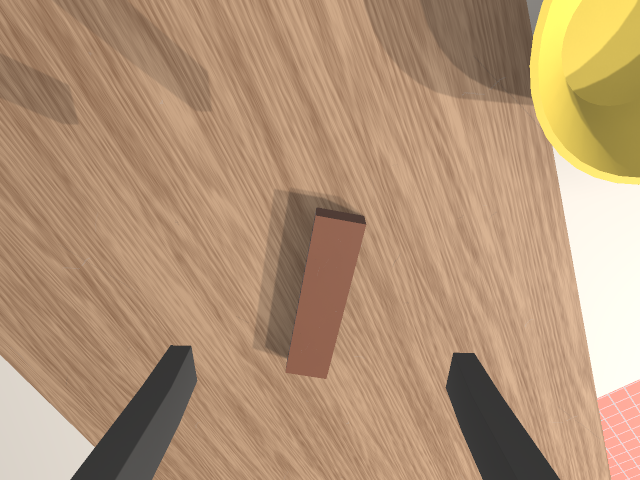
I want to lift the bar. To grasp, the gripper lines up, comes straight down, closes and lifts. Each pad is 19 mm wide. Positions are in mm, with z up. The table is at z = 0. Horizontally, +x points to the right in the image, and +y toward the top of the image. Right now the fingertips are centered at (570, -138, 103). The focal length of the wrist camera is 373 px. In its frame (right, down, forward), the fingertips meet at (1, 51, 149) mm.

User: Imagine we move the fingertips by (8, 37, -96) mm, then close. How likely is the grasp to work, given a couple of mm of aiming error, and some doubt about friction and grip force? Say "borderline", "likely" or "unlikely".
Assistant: unlikely

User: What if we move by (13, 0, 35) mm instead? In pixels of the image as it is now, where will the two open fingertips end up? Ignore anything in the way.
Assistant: (199, 444) and (523, 453)

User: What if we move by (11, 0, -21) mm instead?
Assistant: (233, 331) and (460, 337)
